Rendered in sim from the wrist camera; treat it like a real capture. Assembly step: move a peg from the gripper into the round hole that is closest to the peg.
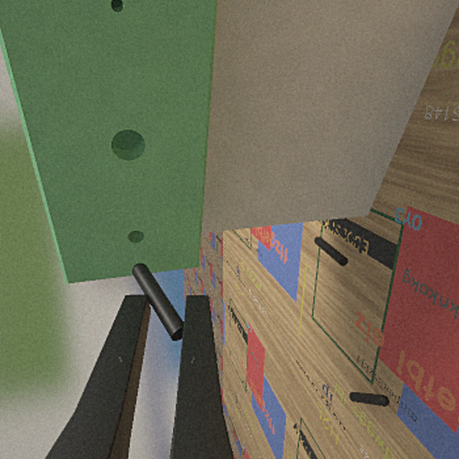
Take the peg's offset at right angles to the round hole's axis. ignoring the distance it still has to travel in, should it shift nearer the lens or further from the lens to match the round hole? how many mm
nearer the lens, 3.8 mm
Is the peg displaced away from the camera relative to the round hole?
Yes
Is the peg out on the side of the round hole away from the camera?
Yes
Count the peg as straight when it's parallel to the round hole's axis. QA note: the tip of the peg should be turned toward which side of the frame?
Right
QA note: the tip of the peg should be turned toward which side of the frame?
Right
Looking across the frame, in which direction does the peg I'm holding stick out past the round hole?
To the left.
